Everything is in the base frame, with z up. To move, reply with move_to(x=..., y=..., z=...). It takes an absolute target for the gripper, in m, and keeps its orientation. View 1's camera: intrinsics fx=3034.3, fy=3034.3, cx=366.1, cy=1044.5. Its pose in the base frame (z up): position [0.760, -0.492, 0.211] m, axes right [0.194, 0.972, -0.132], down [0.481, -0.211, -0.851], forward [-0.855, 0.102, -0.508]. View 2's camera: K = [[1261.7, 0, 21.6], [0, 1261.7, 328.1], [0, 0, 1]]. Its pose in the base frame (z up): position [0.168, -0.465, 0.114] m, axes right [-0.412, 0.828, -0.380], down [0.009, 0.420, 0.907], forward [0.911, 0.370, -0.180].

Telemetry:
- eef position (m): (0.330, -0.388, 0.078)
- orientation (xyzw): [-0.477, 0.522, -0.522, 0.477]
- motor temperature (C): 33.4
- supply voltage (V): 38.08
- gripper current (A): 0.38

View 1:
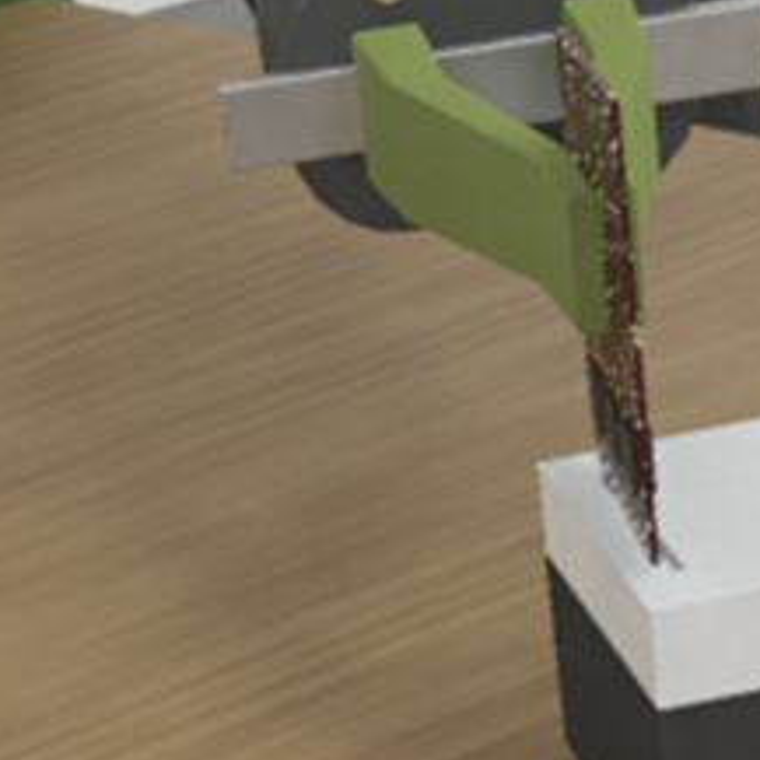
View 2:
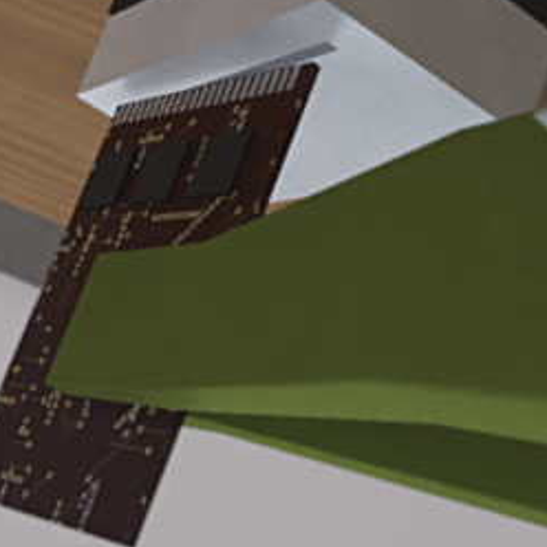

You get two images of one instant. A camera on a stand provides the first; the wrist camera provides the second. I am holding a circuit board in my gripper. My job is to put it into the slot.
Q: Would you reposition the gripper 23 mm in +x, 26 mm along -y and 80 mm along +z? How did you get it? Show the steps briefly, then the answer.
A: Now at (0.330, -0.388, 0.078)
Move by (0.023, -0.026, 0.080)
x: 0.330 + 0.023 = 0.353
y: -0.388 - 0.026 = -0.414
z: 0.078 + 0.080 = 0.158
=> move_to(x=0.353, y=-0.414, z=0.158)
